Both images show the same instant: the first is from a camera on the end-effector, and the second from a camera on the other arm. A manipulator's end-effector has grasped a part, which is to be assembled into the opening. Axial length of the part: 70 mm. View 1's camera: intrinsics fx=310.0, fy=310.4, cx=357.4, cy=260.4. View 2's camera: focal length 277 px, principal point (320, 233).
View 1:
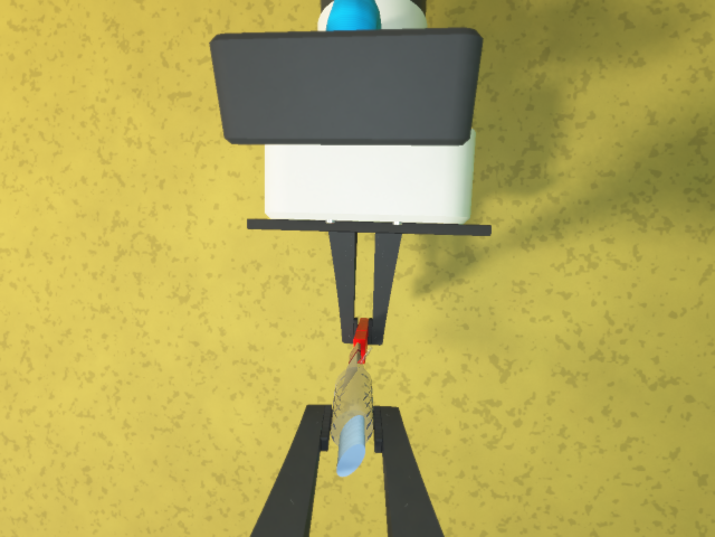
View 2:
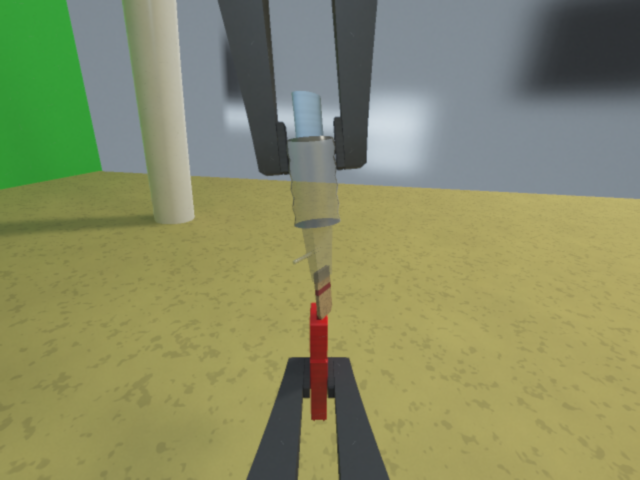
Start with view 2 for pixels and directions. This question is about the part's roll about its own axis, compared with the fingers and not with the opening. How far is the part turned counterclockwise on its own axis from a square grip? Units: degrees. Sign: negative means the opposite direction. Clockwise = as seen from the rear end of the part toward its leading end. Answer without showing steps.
-31

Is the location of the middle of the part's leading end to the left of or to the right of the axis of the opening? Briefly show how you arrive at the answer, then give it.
Leading end at (325, 314), opening at (318, 312)
Gap along the axis ≈ 0.4 mm
Pushed straight in, it lands at (325, 315)
Its miss has a component of 6.7 px right
Scale that way ≈ 2.86 px/mm
Offset = 6.7 / 2.86 = 2.3 mm
Answer: right

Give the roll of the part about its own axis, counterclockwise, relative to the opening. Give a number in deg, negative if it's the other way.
-31

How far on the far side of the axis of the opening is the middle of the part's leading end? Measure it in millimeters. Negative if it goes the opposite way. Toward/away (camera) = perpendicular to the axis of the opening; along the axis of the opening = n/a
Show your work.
View 2: leading end at (325, 314), opening at (318, 312)
View 1: leading end at (354, 347), opening at (359, 351)
Let g be the gap along the axis, d the offset away from view 2's camera, and s the offset to the right in view 2
s ≈ 2.3 mm
In view 2 it looks -0.8 mm out along the axis: 0.81 g + 0.58 d - 0.01 s = -0.8
In view 1 it looks -1.3 mm out along the axis: 0.34 g + 0.92 d + 0.17 s = -1.3
Solving: g = 0.5 mm, d = -2.0 mm
Answer: -2.0

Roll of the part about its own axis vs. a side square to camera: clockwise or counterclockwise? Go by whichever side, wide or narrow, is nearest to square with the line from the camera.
clockwise

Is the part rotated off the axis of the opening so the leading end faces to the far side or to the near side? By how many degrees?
7° to the near side

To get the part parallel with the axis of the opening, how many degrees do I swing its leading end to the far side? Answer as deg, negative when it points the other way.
7

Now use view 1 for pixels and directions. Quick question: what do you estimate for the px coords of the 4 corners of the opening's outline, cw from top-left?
(357, 343), (361, 343), (360, 359), (357, 359)

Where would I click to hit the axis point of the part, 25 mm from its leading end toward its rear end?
(353, 374)

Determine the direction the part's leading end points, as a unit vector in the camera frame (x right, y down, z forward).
[0.01, -0.18, 0.98]

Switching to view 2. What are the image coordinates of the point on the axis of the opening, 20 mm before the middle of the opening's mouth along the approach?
(318, 261)

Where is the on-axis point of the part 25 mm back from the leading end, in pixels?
(319, 245)

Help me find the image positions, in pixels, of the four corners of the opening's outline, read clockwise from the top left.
(316, 305), (320, 305), (321, 319), (316, 319)

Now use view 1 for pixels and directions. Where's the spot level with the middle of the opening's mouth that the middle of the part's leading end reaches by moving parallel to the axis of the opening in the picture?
(354, 347)

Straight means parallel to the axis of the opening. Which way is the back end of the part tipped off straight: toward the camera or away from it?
The back end is tipped away from the camera.

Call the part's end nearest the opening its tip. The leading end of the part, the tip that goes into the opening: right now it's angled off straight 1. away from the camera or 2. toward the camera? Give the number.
2

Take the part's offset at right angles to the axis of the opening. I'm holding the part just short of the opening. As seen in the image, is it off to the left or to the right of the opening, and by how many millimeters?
To the left, 2.7 mm

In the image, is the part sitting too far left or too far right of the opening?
Left
